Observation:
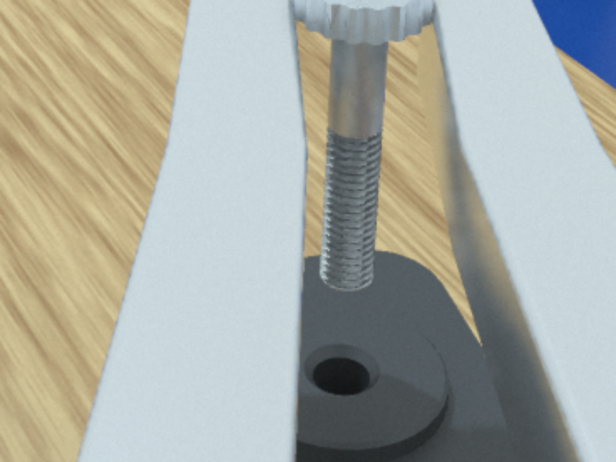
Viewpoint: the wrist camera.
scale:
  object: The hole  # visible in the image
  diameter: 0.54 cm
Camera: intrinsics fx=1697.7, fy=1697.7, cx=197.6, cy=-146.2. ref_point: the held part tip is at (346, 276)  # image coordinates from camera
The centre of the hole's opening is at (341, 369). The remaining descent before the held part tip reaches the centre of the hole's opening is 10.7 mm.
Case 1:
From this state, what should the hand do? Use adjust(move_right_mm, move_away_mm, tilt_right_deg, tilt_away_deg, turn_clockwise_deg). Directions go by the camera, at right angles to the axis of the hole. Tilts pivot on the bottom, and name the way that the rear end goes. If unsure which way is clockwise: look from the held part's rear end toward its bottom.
adjust(0.1, 0.1, 0, 0, 0)
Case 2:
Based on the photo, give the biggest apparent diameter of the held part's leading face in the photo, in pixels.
53
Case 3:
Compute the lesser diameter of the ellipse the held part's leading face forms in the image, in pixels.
33
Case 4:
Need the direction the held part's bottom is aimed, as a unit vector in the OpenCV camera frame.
[-0.01, 0.92, 0.40]
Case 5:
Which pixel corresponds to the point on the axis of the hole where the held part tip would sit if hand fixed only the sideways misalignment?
(347, 275)
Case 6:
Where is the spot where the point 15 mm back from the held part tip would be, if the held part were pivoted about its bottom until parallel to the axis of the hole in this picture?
(354, 135)
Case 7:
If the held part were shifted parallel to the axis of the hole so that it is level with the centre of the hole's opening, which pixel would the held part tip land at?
(341, 369)
